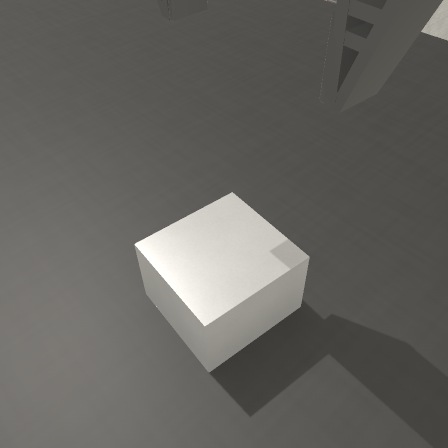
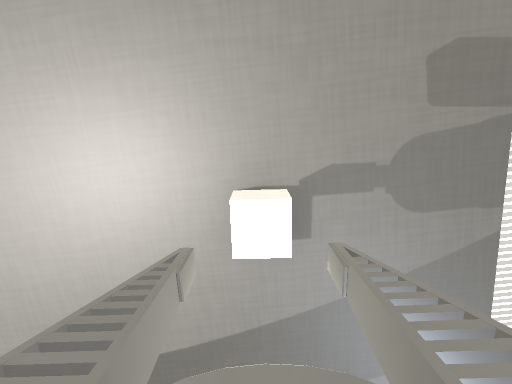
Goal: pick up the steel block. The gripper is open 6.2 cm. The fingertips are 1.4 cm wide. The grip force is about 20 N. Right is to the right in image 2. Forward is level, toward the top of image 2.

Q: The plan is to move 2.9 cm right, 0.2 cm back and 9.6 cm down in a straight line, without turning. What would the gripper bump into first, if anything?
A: The steel block
